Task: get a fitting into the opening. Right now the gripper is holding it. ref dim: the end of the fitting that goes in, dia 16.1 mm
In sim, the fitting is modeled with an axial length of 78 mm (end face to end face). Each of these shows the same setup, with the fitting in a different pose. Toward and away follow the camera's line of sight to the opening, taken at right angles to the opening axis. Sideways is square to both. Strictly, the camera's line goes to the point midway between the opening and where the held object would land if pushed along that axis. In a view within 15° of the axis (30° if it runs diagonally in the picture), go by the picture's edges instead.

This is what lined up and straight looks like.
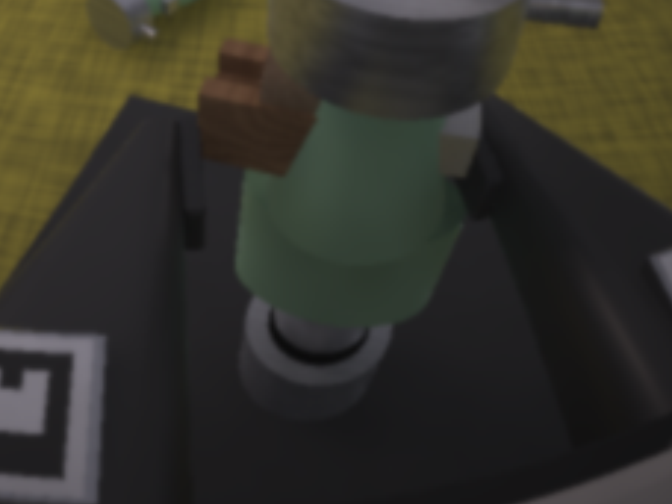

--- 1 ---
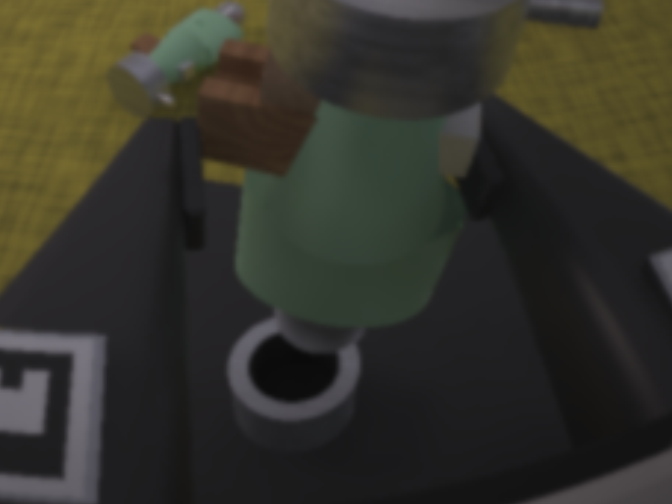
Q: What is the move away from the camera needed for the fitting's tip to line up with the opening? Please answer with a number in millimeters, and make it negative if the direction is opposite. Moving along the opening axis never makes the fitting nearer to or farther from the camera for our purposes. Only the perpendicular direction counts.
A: 2.1

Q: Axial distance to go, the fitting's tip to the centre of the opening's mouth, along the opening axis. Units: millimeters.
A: 19.8 mm

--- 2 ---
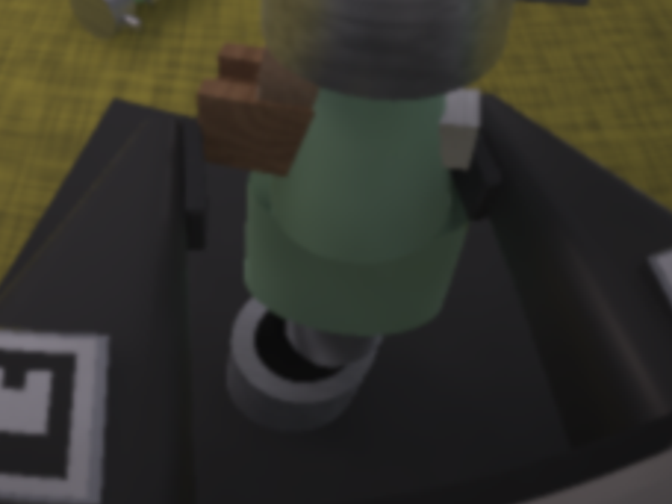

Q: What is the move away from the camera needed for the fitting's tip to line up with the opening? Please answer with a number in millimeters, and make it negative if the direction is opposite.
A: 0.0

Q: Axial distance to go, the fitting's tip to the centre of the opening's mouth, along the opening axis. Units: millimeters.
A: 4.1 mm

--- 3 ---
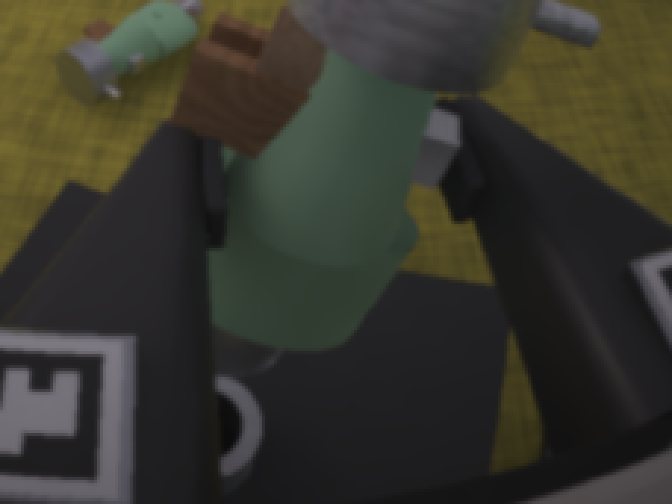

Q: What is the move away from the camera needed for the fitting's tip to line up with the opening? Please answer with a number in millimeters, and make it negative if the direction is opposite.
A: -3.0

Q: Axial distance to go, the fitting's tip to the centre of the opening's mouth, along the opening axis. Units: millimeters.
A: 31.0 mm

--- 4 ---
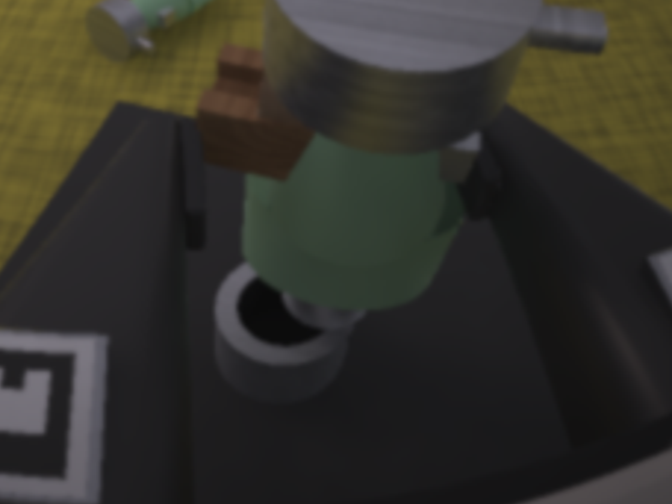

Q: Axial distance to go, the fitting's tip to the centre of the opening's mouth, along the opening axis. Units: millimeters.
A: 3.3 mm

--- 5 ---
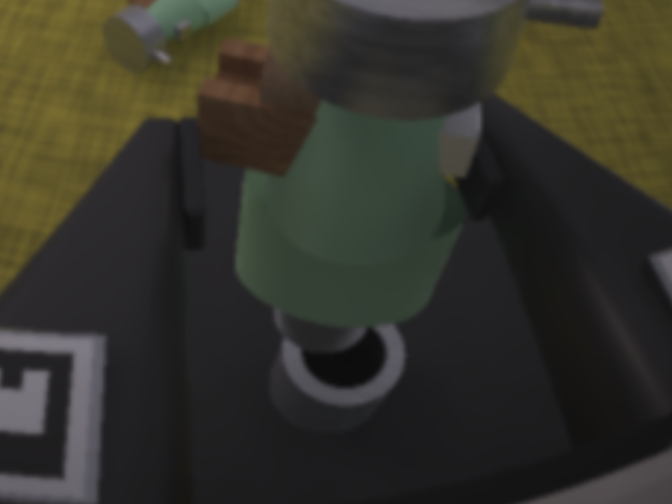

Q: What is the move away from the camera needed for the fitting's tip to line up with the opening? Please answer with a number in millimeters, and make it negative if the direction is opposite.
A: 9.4

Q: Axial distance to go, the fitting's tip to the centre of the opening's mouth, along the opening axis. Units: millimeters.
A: 23.7 mm

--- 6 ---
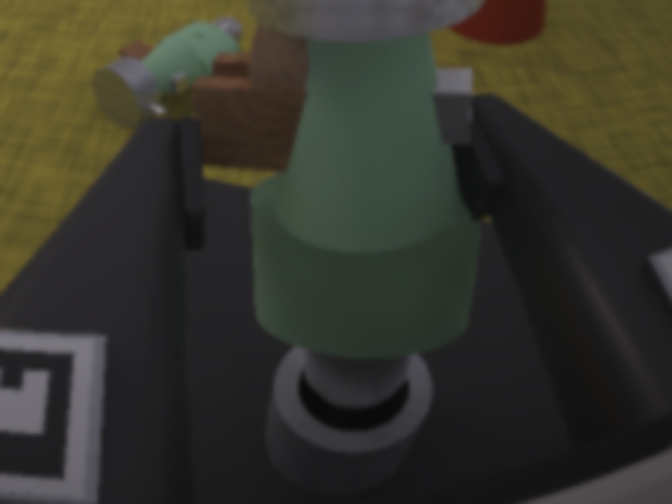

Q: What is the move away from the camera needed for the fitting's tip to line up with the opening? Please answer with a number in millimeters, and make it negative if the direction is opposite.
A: -0.4

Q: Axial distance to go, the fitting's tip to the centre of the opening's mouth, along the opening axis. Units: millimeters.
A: 1.4 mm

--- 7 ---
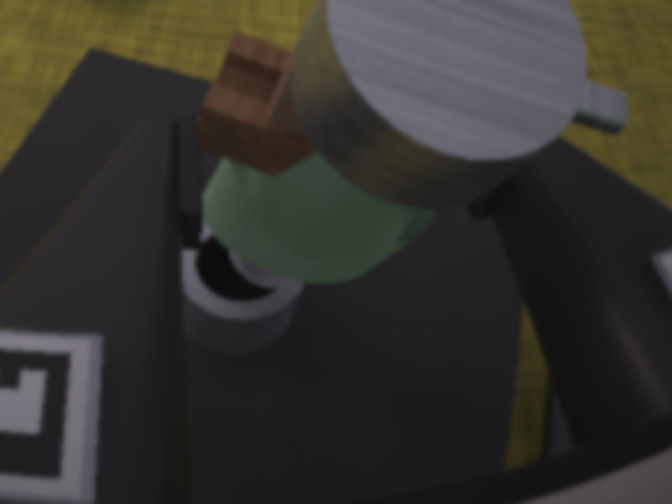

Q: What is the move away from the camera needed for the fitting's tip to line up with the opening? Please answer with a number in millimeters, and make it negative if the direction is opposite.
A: 0.7

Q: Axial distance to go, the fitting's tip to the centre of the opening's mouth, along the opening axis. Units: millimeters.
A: 7.6 mm
